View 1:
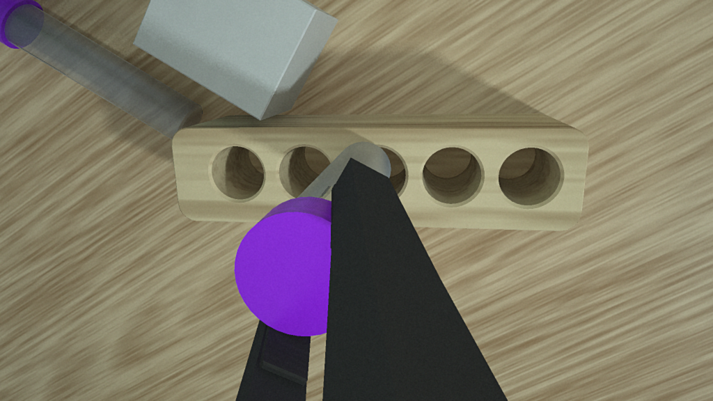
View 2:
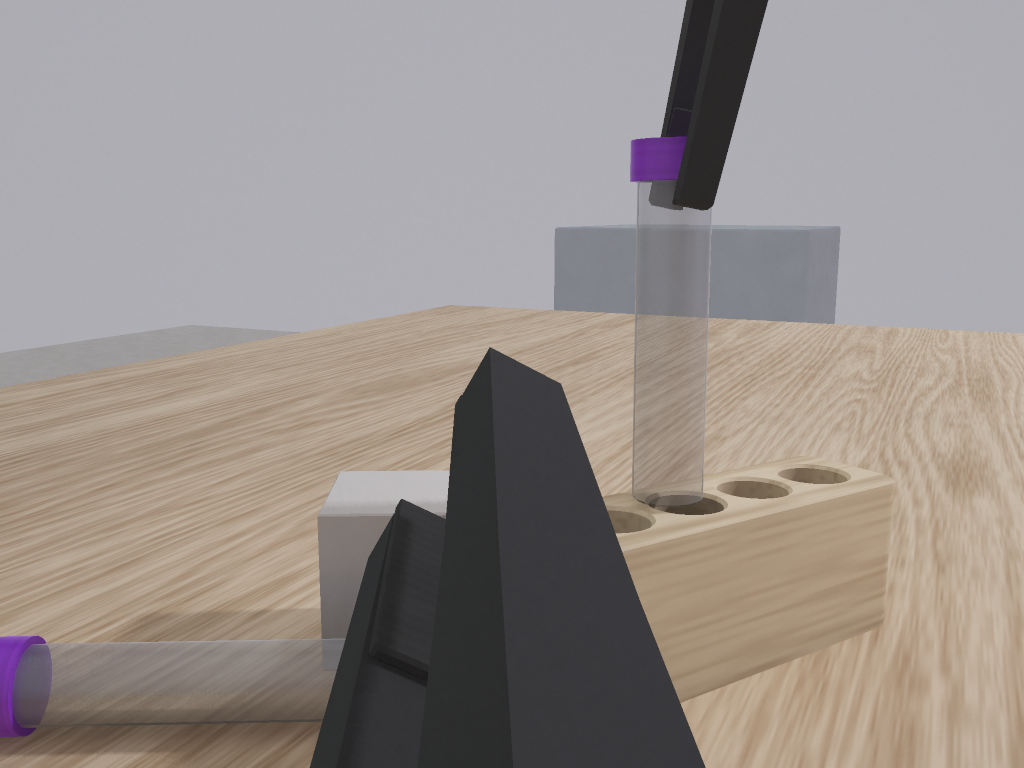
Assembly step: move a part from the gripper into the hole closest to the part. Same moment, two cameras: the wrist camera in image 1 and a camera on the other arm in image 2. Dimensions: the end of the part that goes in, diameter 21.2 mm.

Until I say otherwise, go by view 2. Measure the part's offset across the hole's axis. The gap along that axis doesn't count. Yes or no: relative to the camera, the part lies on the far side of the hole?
No
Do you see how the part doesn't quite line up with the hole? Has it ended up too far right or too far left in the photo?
It's ended up too far left.
